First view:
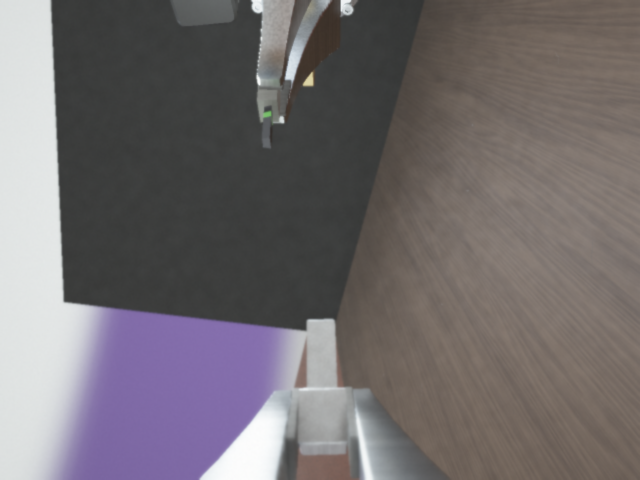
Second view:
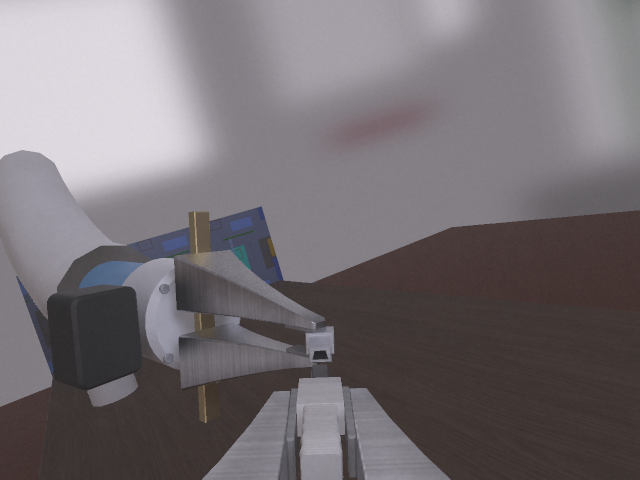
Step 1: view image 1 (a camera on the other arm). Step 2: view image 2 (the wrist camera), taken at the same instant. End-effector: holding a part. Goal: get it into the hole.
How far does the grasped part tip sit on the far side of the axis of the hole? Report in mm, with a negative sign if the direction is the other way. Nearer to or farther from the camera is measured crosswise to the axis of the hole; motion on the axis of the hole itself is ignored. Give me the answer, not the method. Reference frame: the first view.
+1.4
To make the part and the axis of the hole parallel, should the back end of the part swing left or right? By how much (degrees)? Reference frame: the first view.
0.1 degrees right
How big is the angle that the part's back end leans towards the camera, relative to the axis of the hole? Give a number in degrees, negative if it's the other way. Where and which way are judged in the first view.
0.0
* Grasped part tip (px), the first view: (266,143)
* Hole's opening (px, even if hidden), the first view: (321,327)
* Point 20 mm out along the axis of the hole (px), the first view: (319,248)
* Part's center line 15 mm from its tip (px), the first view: (268,107)
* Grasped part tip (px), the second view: (320,369)
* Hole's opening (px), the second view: (320,355)
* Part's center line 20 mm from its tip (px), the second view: (320,405)
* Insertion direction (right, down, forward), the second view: [-0.01, -0.06, 1.00]
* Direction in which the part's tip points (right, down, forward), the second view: [0.00, -0.06, 1.00]
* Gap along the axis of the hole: 55.9 mm
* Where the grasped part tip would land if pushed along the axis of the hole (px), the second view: (319,315)
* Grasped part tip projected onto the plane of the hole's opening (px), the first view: (253,329)
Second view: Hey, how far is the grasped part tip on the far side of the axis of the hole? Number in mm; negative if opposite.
-14.3
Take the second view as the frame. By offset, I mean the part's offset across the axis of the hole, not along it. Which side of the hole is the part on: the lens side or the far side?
the lens side
